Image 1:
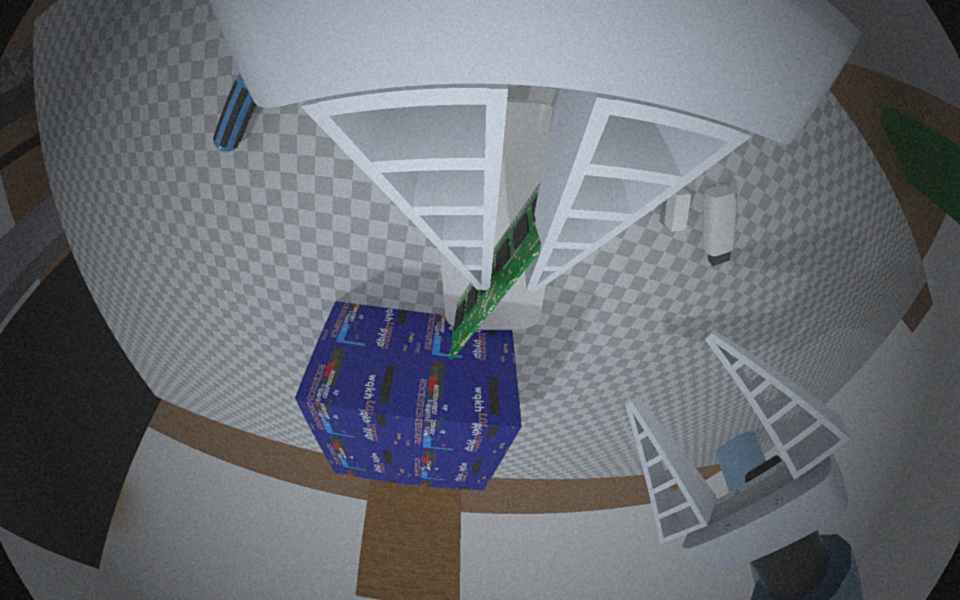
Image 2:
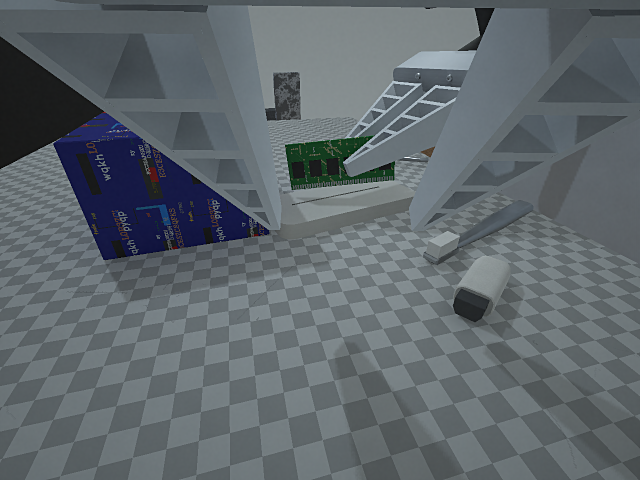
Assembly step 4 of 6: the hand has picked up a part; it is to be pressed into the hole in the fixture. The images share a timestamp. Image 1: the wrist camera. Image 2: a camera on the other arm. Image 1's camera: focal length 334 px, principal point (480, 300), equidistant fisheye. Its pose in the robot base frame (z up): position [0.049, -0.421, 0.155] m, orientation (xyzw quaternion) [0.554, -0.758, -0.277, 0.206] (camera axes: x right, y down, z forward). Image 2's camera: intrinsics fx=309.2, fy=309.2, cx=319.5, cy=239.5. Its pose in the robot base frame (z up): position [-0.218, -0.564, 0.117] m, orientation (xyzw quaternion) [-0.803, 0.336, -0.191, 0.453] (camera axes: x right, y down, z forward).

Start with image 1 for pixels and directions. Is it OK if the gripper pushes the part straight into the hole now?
No. Swing the part's rear end 4° to the right and 4° nearer to the camera, pivoting on its leading end. Roll it 27° anticlockwise, as seen from its rear end. Shift the part 4.0 mm to the left and 1.2 mm further from the camera. Then push it straight in.
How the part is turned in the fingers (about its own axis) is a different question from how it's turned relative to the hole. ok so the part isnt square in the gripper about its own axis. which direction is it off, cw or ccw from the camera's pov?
cw
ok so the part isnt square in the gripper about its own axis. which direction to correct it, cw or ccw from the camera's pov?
ccw
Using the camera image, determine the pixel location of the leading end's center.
(497, 245)
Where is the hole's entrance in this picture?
(488, 236)
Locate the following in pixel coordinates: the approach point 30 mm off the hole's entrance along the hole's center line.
(490, 272)
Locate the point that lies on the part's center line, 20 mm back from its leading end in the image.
(496, 273)
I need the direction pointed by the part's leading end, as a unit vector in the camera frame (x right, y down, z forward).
[0.06, -0.71, 0.71]
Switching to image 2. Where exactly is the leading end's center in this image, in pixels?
(342, 184)
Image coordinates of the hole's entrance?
(338, 195)
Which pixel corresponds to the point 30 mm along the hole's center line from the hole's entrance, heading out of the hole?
(339, 160)
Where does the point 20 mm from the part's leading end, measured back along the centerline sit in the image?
(341, 161)
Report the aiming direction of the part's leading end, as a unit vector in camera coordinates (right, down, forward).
[0.10, 0.86, 0.50]
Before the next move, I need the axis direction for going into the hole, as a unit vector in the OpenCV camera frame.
[0.00, 0.86, 0.52]
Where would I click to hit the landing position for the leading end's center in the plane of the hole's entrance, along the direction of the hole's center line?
(342, 196)
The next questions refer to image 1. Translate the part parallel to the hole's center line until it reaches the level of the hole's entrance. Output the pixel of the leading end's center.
(496, 234)
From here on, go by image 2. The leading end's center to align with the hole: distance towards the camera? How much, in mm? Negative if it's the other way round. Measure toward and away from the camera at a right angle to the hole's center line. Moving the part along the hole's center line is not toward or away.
-2.5
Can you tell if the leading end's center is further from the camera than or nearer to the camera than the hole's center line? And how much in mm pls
2.5 mm nearer
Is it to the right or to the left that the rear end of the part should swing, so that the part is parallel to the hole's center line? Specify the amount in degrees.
6° right
